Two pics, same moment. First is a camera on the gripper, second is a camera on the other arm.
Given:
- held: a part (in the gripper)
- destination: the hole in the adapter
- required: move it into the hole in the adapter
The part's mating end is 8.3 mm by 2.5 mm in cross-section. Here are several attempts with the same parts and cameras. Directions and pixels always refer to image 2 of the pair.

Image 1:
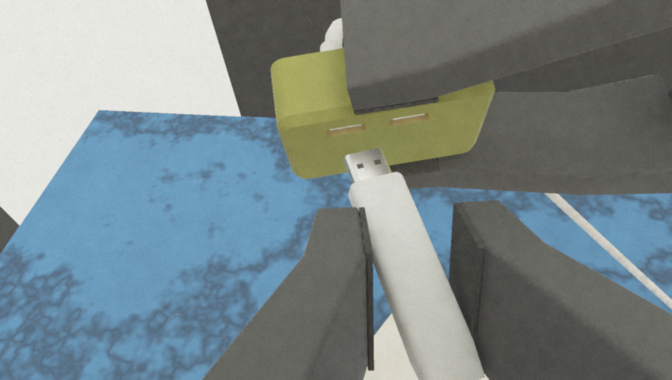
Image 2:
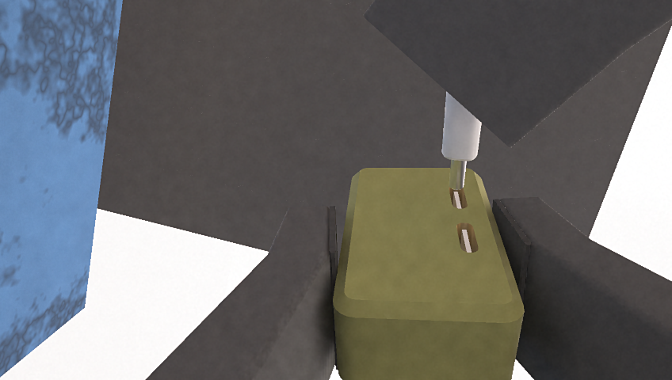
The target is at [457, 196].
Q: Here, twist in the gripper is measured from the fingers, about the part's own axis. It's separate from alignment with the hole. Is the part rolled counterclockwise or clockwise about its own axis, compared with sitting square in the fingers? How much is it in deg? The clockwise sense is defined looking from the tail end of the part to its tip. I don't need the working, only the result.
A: Clockwise, 7°

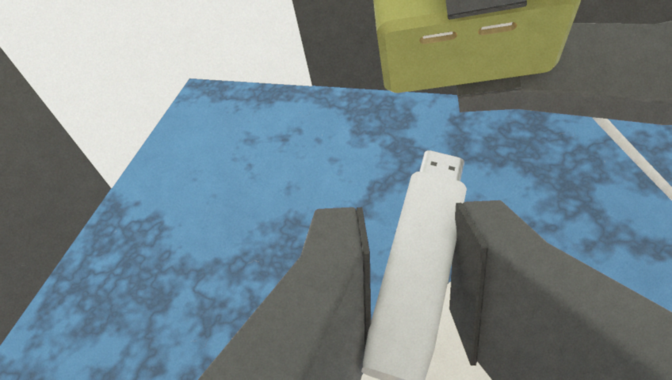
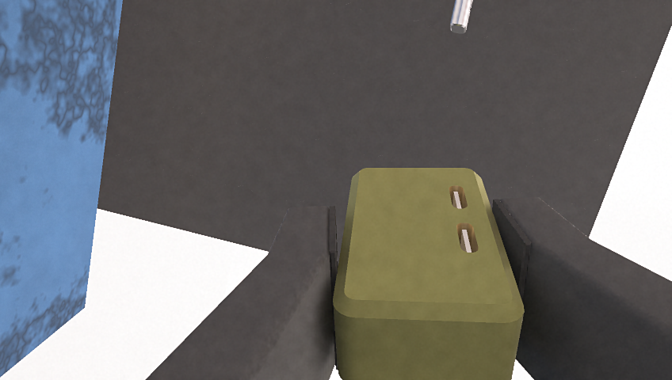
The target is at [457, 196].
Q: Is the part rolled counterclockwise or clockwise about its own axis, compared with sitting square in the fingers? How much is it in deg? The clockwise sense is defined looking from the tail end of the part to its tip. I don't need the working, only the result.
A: Clockwise, 2°

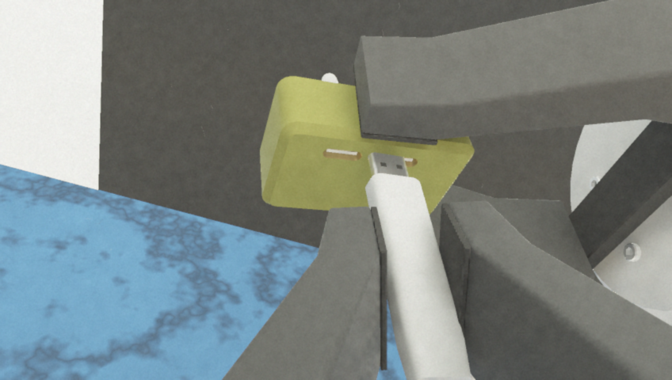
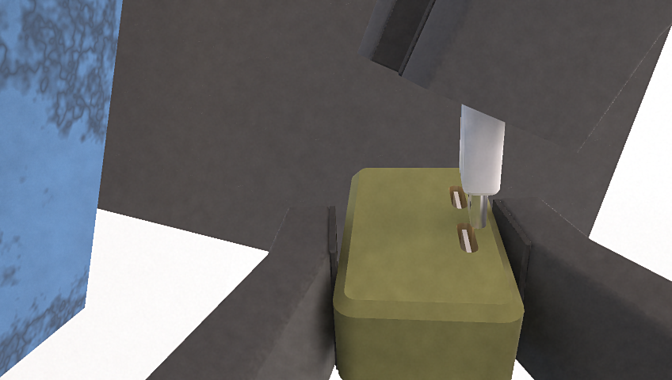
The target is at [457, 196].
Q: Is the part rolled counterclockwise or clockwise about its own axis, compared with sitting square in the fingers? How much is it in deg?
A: Clockwise, 22°

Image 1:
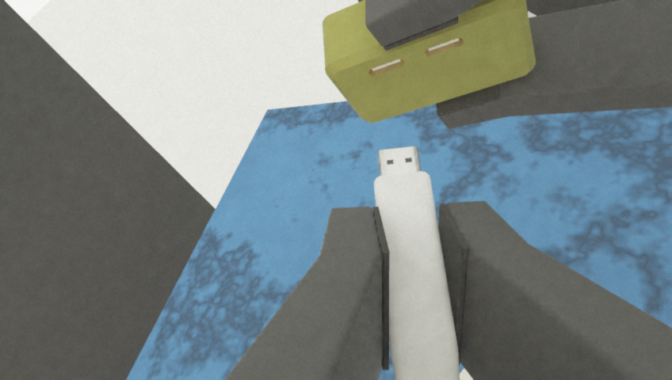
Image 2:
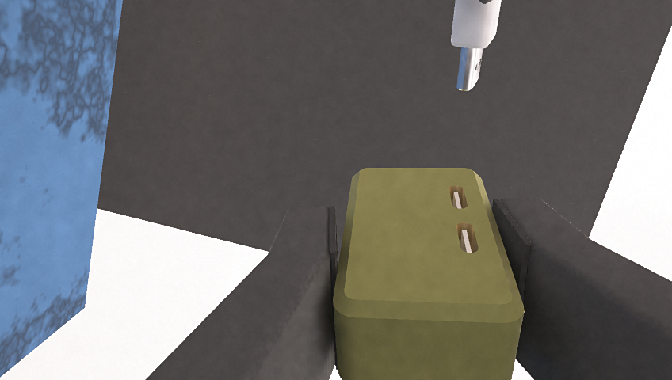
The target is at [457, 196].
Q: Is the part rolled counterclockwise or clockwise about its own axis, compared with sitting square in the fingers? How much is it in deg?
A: Counterclockwise, 7°

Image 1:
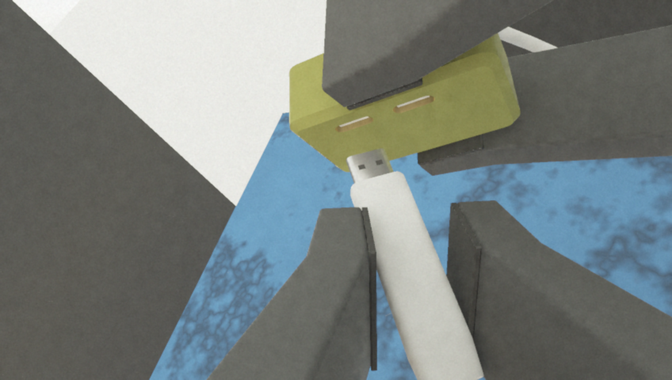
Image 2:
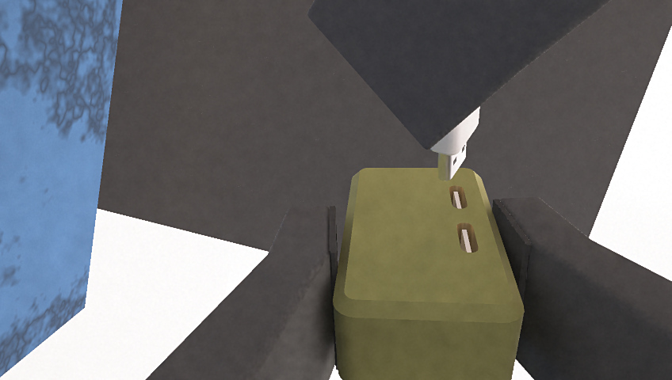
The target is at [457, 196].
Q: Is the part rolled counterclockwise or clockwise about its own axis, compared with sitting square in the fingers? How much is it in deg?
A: 0°

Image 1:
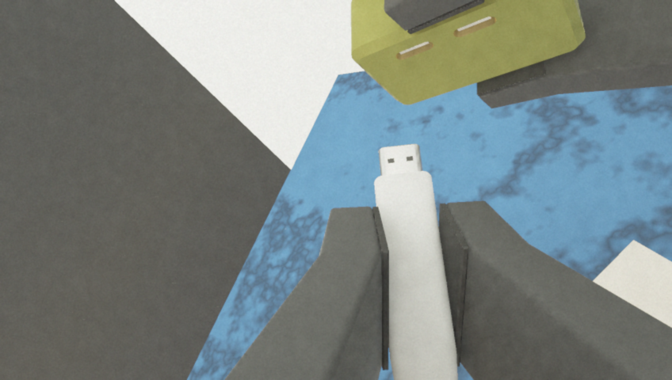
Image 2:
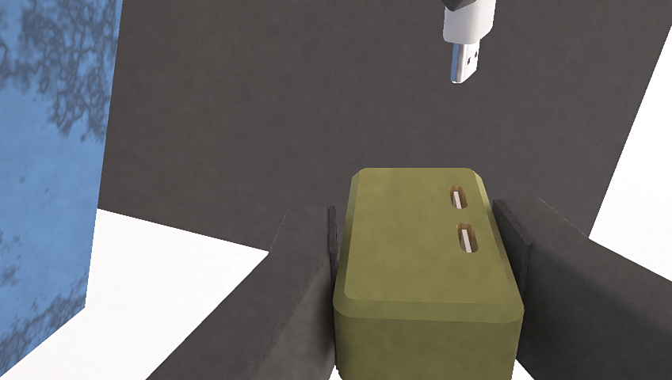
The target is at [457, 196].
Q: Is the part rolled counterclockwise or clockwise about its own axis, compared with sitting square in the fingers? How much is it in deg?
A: Counterclockwise, 8°
